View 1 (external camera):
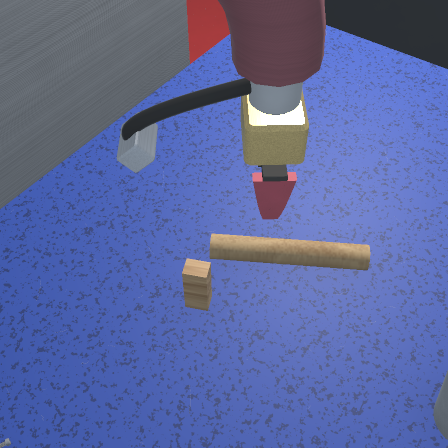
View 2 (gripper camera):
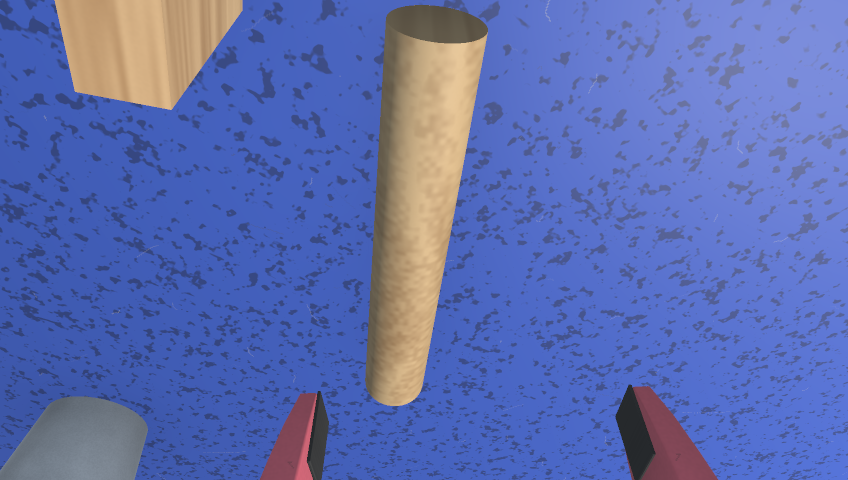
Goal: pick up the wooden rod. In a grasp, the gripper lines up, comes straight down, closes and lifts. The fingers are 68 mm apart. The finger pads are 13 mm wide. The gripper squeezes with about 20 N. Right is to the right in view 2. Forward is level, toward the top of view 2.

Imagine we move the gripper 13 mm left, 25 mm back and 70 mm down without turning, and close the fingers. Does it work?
No
